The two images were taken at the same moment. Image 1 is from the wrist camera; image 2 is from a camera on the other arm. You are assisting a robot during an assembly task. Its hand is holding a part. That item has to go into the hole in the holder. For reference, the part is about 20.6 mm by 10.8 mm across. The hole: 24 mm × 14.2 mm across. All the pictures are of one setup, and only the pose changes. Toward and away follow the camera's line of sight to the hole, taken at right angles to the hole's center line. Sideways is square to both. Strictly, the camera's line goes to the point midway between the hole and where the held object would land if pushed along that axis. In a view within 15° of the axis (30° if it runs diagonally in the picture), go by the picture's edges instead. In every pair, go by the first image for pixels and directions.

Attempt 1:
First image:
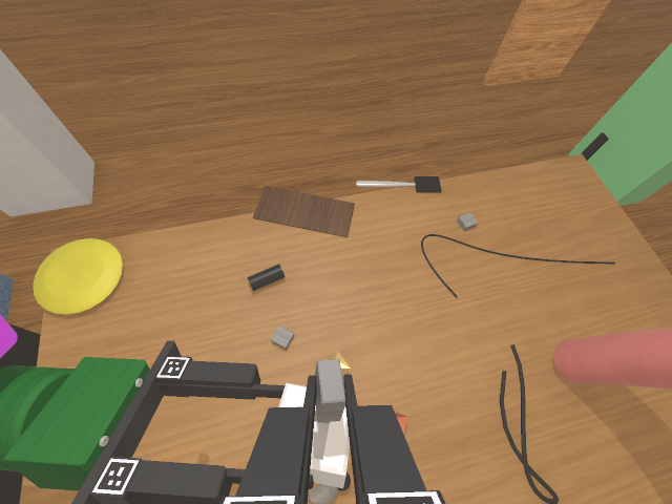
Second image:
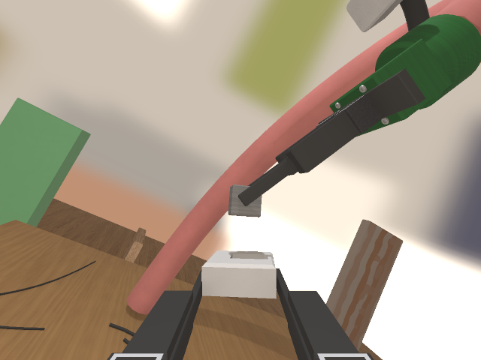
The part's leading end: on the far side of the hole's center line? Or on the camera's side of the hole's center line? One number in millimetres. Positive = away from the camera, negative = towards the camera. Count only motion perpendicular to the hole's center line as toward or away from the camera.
+3.5
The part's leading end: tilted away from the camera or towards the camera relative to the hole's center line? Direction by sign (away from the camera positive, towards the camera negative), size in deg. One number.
+4

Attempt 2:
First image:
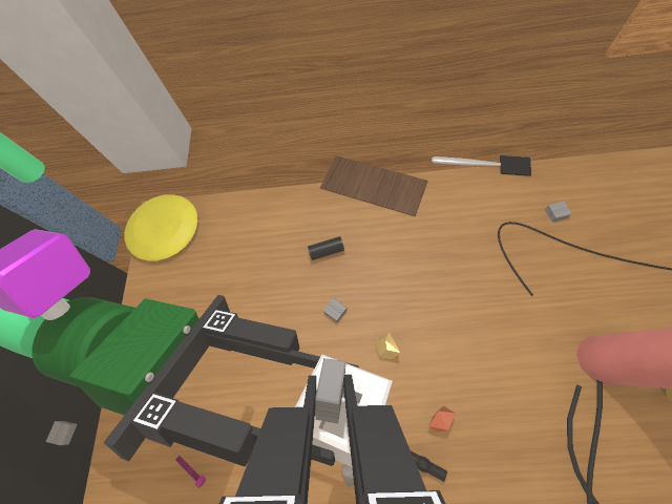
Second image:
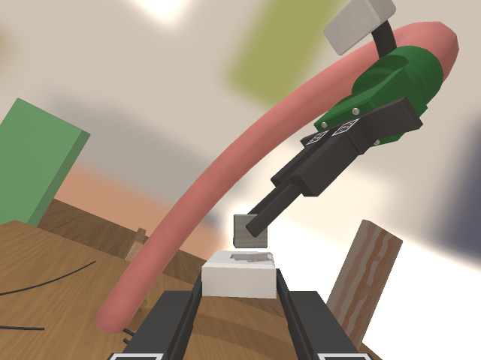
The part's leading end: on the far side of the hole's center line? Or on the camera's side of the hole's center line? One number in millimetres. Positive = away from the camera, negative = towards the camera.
+1.2
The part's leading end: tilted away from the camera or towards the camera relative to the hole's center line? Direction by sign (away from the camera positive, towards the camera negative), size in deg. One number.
0

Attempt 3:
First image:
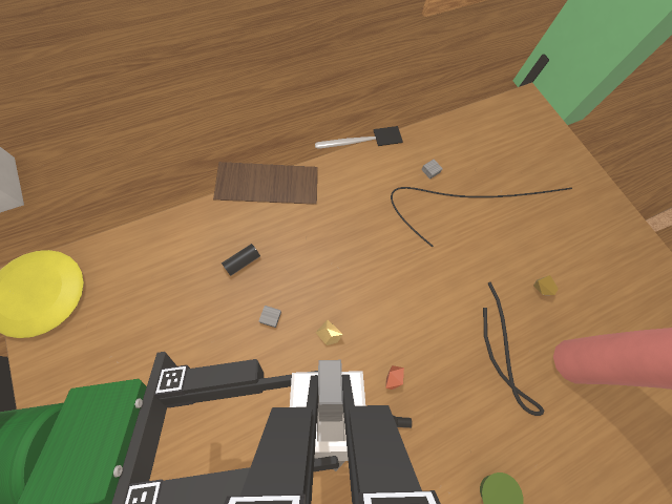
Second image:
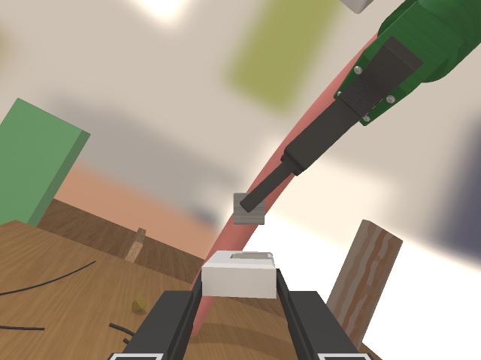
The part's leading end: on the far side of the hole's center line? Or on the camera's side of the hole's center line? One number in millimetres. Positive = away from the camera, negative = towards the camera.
0.0
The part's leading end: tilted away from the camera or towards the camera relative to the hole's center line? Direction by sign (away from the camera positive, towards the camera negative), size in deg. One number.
0

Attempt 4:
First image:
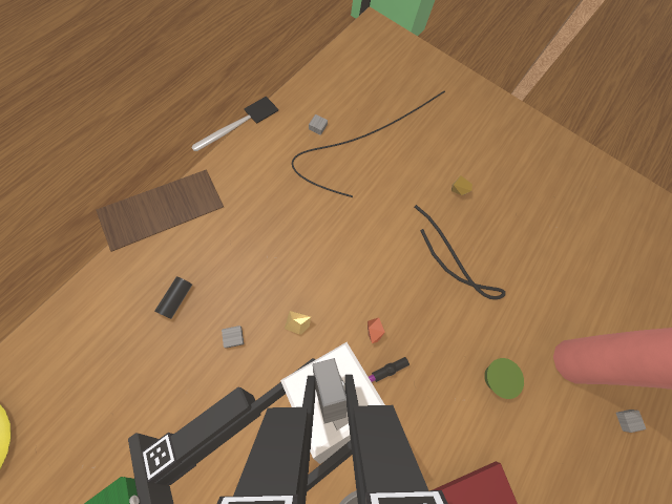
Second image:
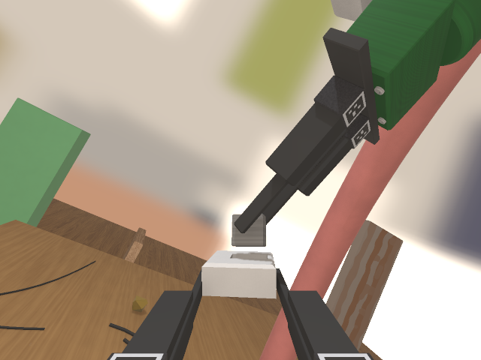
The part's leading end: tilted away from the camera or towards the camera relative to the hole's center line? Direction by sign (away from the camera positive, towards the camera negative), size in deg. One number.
0

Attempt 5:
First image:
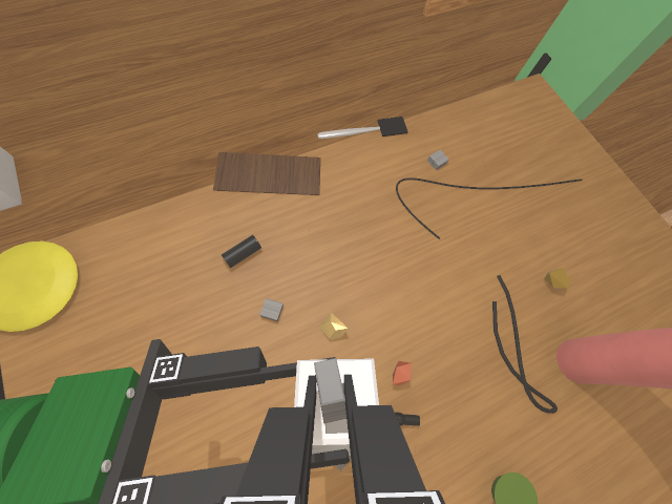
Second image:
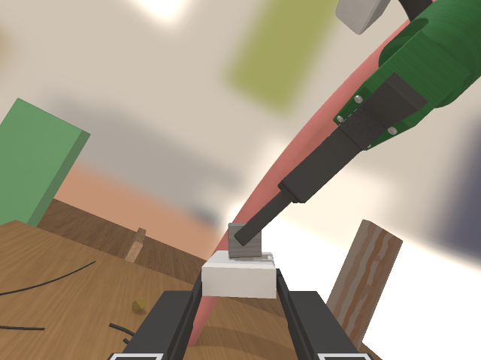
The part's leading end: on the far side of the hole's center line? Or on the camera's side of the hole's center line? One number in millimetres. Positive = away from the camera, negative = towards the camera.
+2.6
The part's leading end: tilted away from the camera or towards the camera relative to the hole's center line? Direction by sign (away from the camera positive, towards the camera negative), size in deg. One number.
0
